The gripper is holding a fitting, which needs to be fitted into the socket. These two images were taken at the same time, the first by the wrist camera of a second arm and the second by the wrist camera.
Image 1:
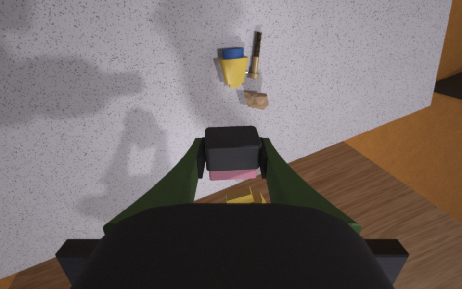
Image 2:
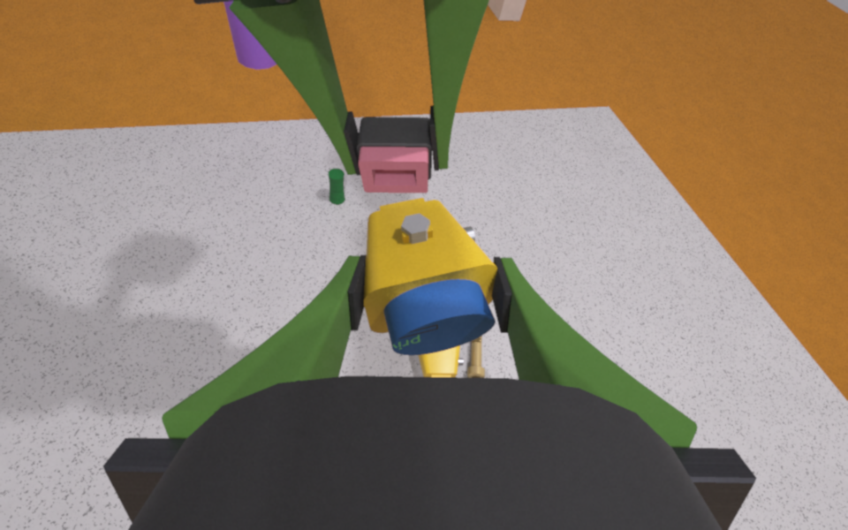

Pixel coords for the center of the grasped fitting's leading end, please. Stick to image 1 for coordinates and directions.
(238, 193)

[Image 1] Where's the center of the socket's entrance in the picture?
(231, 168)

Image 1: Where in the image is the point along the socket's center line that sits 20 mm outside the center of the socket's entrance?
(231, 191)

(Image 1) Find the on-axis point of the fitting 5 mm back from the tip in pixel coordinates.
(240, 199)

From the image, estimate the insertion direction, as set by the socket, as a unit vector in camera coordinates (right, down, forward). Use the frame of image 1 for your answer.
[0.01, -0.84, -0.54]

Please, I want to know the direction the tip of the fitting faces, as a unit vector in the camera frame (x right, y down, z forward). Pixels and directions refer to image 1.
[-0.28, -0.88, -0.39]

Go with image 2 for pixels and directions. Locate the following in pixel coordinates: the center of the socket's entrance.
(394, 177)

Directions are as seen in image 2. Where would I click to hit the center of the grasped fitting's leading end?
(402, 209)

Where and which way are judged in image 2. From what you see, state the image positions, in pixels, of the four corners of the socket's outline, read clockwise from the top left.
(371, 169), (415, 170), (416, 185), (374, 185)

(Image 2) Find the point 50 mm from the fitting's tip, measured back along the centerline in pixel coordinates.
(439, 319)

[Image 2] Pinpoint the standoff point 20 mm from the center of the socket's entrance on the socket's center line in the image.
(391, 217)

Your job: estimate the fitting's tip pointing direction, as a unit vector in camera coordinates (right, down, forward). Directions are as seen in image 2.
[-0.26, -0.73, 0.64]

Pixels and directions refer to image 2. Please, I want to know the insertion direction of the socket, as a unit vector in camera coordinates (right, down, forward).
[0.02, -0.86, 0.51]

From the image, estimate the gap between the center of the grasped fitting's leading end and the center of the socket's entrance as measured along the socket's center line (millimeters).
19 mm

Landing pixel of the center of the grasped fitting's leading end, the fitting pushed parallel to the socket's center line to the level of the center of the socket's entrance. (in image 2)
(404, 172)

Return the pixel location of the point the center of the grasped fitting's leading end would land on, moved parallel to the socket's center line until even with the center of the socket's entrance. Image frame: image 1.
(239, 171)

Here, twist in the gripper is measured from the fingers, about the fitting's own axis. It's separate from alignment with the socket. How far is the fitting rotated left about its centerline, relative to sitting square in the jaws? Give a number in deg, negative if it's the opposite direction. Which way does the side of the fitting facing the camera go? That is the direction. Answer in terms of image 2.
1

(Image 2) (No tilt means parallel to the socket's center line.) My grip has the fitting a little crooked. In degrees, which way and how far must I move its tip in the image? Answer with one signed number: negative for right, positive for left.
-15°

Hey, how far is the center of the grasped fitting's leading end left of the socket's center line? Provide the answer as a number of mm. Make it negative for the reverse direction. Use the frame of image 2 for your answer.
-4

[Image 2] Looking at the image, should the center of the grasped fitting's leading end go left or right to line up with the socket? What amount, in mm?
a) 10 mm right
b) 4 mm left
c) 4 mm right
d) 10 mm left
b

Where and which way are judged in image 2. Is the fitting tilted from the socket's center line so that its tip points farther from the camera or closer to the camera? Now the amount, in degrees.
farther, 12°

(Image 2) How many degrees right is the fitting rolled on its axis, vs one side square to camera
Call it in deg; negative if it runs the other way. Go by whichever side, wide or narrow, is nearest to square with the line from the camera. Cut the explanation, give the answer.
10

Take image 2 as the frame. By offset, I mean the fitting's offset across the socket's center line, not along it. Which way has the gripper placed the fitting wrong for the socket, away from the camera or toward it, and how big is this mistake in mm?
Toward the camera, 4 mm.

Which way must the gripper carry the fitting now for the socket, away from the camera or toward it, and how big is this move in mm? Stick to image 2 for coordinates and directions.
Away from the camera, 4 mm.

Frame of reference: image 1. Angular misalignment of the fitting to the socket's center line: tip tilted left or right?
left

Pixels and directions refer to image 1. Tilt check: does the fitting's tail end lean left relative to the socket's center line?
no
